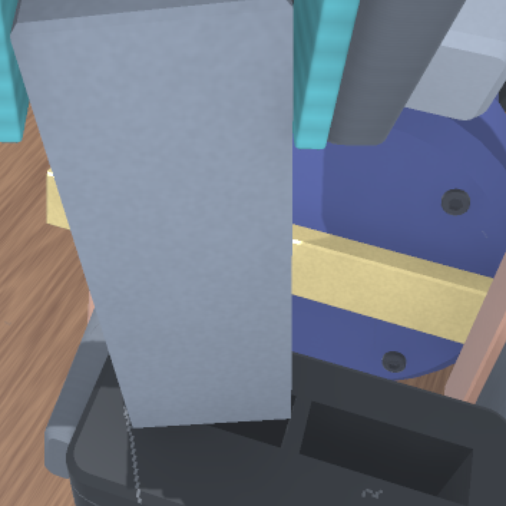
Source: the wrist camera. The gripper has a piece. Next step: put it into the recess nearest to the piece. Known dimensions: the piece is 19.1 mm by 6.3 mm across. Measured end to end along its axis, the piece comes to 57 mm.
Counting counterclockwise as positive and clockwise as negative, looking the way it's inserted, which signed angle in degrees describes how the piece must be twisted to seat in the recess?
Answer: -19°
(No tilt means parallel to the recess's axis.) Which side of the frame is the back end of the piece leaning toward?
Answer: Left
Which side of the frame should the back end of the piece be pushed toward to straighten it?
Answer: Right
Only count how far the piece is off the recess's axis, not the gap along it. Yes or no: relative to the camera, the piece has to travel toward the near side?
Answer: No
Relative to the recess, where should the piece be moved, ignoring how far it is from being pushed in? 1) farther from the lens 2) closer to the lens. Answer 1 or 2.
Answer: 1
